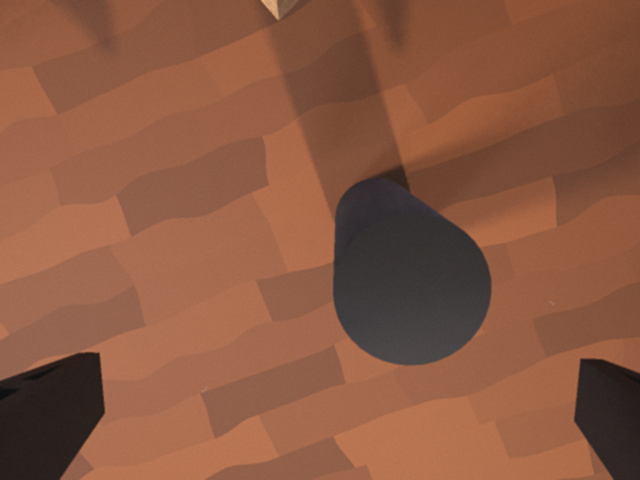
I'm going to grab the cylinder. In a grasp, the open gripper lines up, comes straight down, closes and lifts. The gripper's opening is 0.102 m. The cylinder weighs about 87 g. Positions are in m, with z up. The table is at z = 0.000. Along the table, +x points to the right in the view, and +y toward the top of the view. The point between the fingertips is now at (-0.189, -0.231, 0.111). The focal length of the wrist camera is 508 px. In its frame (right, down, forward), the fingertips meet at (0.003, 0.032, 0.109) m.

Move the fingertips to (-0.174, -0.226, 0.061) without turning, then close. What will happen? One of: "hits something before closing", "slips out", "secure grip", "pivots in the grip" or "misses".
secure grip
